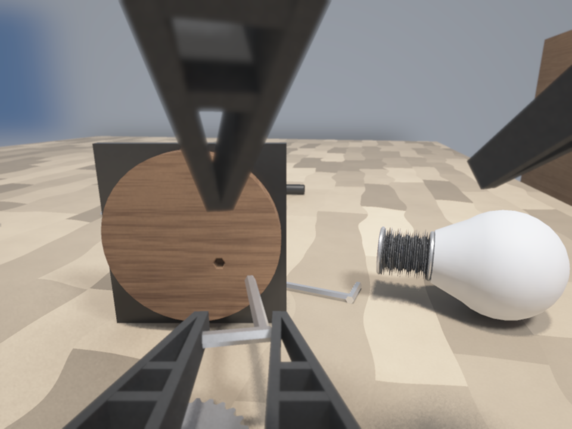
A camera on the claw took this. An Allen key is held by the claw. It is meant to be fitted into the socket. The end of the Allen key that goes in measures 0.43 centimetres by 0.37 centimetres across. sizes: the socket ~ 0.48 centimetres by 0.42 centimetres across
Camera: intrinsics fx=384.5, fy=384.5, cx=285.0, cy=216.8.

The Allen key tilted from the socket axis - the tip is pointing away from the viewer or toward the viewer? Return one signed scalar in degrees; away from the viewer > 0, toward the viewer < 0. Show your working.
Tip at (250, 279)
30 mm back along its center line: (257, 309)
If it were straight, that would be at (241, 320)
The difference has a component of 13.4 px toward the viewer
At about 2.78 px/mm, that's 13.4 / 2.78 = 4.8 mm
Its back end leans asin(4.8 / 30) = 9° that way, so its tip points away from the viewer
Final answer: 9
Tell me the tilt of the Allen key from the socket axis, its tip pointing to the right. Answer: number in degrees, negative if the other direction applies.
-7
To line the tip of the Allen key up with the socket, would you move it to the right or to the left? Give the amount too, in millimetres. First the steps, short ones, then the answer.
Tip at (250, 279), socket at (219, 263)
Gap along the axis ≈ 10.8 mm
Pushed straight in, it lands at (252, 268)
Its miss has a component of 33.2 px to the right
Scale that way ≈ 2.37 px/mm
Offset = 33.2 / 2.37 = 14.0 mm
Final answer: 14.0 mm left
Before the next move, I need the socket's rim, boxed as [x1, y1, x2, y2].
[213, 258, 224, 267]
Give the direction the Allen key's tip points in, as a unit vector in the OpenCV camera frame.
[-0.17, -0.16, 0.97]
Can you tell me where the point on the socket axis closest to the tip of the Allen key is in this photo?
(214, 274)
